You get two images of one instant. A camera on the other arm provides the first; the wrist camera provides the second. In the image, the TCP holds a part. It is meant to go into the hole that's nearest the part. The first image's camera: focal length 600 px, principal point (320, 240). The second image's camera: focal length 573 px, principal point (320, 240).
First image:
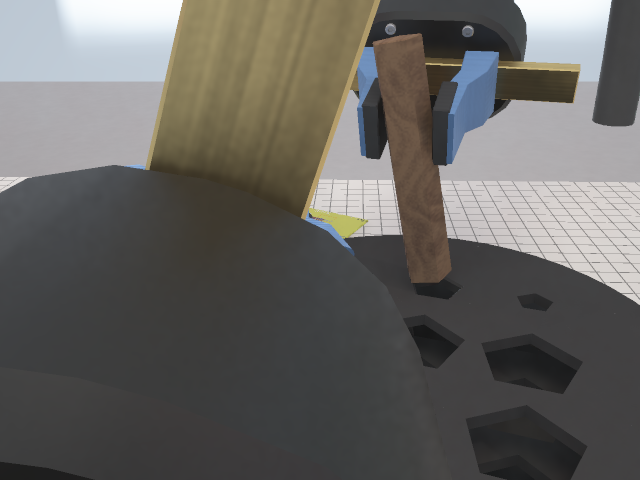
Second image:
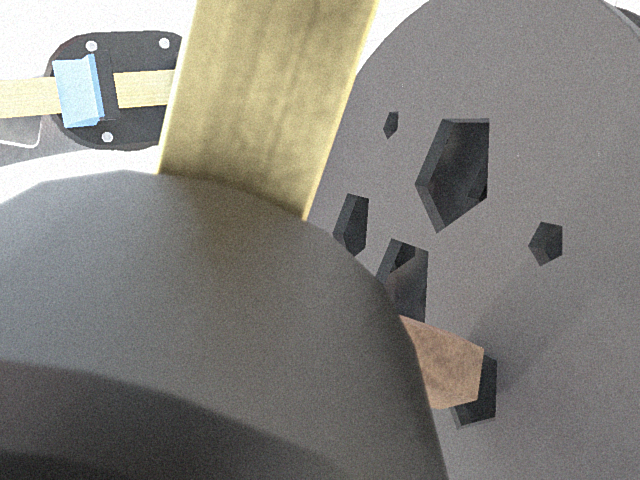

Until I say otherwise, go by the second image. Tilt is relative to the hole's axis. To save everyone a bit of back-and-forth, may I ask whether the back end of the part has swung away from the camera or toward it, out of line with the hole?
Toward

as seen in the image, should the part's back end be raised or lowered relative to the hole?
it should be lowered.

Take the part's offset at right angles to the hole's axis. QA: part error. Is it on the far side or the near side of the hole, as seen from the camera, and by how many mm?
Near side, 1.9 mm

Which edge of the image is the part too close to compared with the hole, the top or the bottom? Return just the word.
top

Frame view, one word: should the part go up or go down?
down

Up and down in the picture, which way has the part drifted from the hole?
Up
